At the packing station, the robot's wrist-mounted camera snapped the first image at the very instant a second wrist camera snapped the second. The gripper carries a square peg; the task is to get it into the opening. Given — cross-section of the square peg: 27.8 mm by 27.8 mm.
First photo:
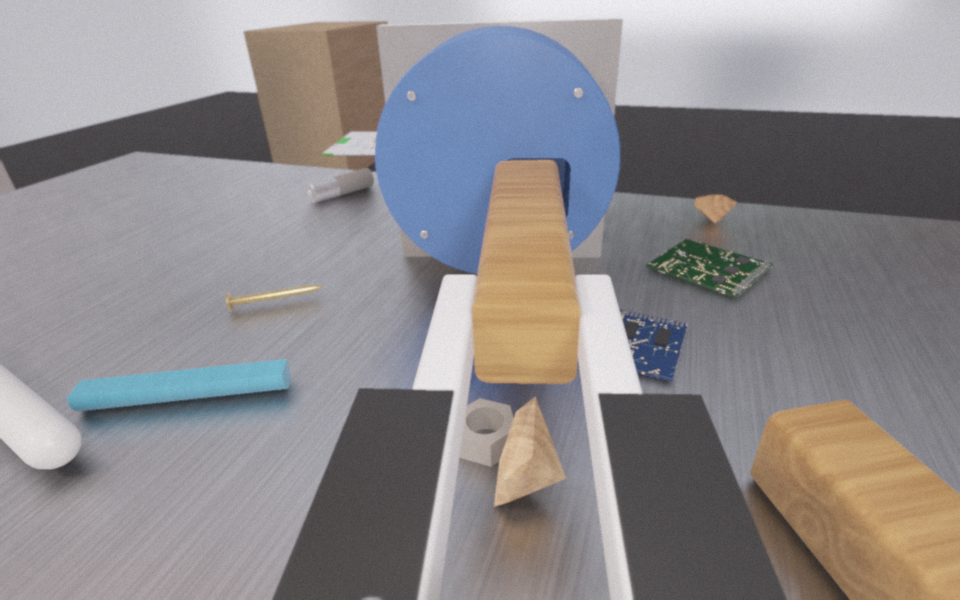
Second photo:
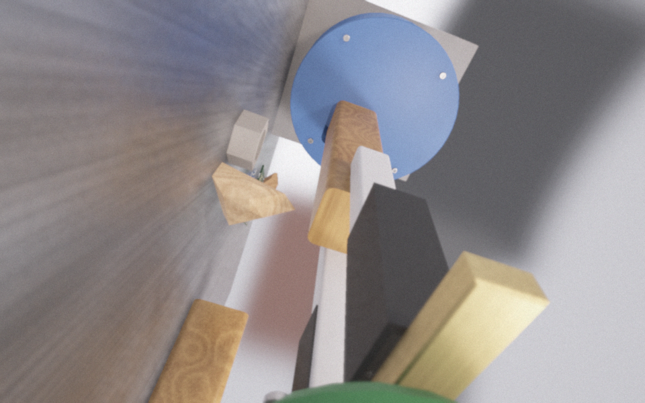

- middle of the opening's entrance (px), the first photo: [535, 191]
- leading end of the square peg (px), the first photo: [526, 190]
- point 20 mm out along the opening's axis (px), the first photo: [536, 207]
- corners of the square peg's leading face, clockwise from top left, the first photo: [494, 161], [557, 159], [555, 218], [496, 219]
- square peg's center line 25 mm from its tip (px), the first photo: [526, 211]
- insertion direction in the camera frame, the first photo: [0.08, -0.52, 0.85]
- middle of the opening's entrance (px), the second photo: [347, 129]
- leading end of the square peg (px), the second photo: [351, 124]
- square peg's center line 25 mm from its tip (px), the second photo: [350, 138]
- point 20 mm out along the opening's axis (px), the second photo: [347, 140]
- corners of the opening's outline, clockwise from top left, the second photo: [334, 100], [377, 116], [360, 156], [319, 141]
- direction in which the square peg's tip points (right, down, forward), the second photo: [0.08, -0.52, 0.85]
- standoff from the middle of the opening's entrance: 1.6 mm
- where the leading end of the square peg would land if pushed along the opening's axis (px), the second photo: [351, 124]
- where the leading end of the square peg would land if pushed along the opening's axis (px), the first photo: [526, 189]
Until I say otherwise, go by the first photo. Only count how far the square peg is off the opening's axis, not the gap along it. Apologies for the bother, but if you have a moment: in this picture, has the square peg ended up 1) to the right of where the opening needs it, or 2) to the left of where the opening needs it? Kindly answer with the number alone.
2
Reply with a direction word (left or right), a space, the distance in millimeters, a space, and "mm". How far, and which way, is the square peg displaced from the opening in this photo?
left 4.3 mm
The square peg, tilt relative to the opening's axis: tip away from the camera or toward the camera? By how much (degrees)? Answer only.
0°
